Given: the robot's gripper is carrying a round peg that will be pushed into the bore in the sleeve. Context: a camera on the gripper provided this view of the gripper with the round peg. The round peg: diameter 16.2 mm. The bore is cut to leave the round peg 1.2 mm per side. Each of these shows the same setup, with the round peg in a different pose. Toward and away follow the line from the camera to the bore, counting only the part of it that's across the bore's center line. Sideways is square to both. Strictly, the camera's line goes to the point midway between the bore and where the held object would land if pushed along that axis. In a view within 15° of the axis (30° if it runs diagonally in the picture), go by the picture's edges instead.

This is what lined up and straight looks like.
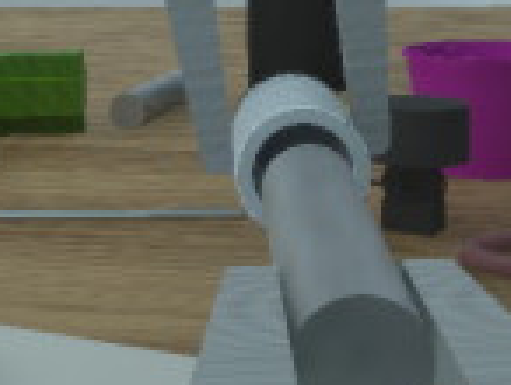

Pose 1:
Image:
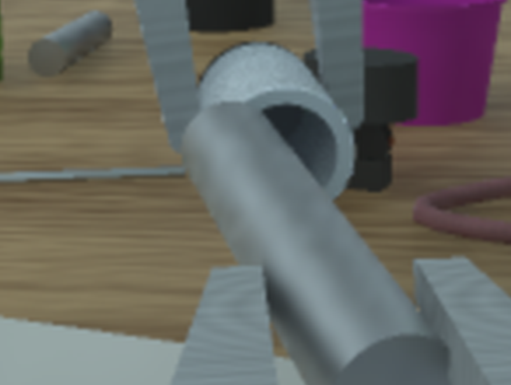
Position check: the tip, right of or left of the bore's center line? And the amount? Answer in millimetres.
8.2 mm left
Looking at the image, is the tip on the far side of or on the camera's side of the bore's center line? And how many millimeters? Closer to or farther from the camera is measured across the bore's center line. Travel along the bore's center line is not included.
6.6 mm to the camera's side
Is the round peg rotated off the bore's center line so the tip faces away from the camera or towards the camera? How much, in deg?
9° towards
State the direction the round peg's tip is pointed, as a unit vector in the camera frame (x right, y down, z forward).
[-0.24, -0.28, 0.93]
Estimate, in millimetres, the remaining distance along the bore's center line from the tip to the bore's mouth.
2.0 mm

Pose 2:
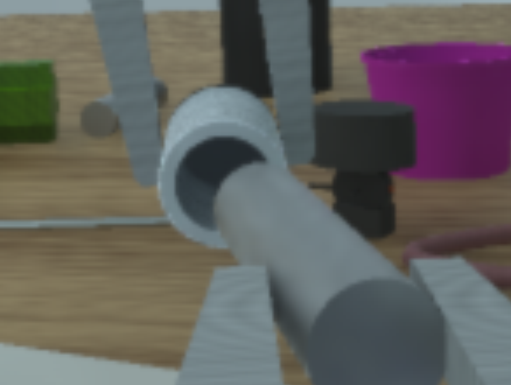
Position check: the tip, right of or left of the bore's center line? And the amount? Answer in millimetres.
6.1 mm right
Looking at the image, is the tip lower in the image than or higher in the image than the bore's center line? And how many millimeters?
0.6 mm higher
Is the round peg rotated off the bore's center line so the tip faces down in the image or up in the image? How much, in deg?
4° down
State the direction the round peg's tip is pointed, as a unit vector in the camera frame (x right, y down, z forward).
[-0.13, -0.05, 0.99]
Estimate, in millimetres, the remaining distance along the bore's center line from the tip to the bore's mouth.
Hard to tell from nearly end-on: about 5 to 28 mm. A side view would settle it.

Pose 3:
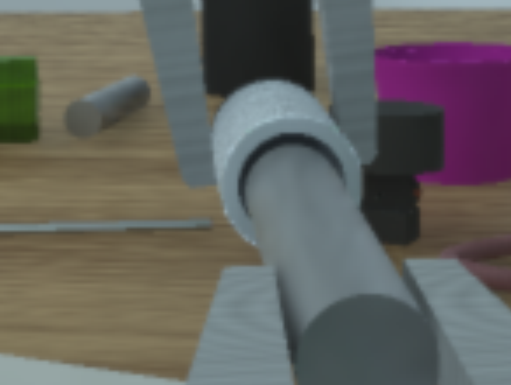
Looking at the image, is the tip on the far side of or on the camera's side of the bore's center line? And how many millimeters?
0.9 mm to the far side
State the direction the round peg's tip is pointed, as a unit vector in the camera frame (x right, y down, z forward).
[-0.04, -0.11, 0.99]
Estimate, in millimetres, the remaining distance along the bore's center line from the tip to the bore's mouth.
0.2 mm

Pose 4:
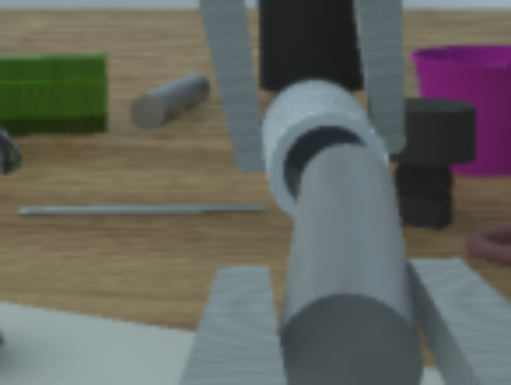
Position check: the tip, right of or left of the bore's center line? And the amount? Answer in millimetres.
0.5 mm left
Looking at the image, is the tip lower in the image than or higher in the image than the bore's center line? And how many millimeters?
5.7 mm higher
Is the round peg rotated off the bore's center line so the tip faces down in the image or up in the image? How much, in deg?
0°
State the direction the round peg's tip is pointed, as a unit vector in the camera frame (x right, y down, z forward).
[0.12, -0.11, 0.99]
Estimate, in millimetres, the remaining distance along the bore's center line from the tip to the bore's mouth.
Hard to tell at this size: about 22 to 47 mm. A closer look would help.

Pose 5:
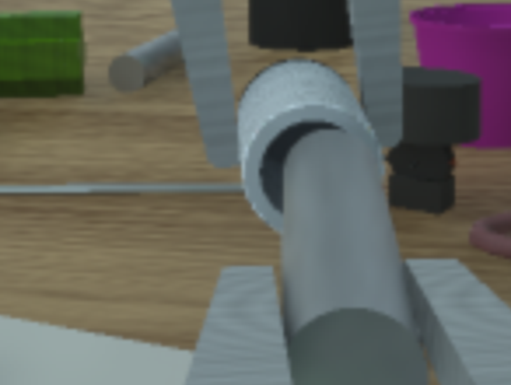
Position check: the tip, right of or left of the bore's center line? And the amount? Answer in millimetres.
2.7 mm right
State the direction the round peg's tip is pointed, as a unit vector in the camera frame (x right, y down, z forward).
[0.07, -0.17, 0.98]
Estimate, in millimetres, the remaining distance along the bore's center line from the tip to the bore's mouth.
1.9 mm

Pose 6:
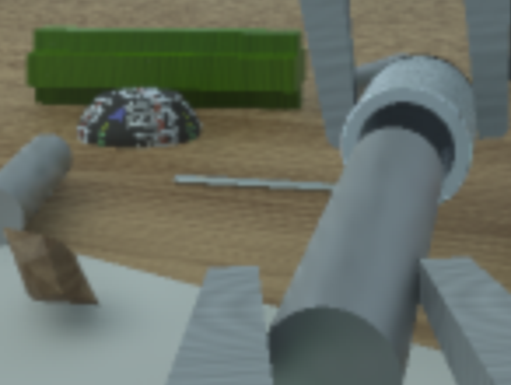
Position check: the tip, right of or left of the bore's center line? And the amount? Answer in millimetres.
0.4 mm right
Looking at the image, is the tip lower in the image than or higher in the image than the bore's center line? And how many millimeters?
1.8 mm higher
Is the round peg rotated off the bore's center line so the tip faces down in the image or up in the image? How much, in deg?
3° up
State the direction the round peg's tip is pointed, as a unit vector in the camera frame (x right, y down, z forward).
[0.25, -0.18, 0.95]
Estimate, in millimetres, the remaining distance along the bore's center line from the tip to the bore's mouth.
Hard to tell from nearly end-on: about 11 to 34 mm. A side view would settle it.

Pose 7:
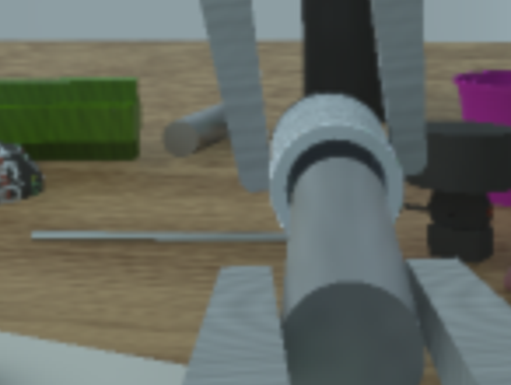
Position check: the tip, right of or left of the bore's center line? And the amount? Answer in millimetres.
0.3 mm left
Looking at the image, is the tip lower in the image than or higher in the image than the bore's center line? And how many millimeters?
0.5 mm higher
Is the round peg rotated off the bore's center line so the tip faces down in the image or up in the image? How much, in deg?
1° down
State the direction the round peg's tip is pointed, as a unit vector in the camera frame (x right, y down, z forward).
[0.09, -0.06, 0.99]
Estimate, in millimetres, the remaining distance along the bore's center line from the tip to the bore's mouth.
Hard to tell from nearly end-on: about 0 to 23 mm. A side view would settle it.
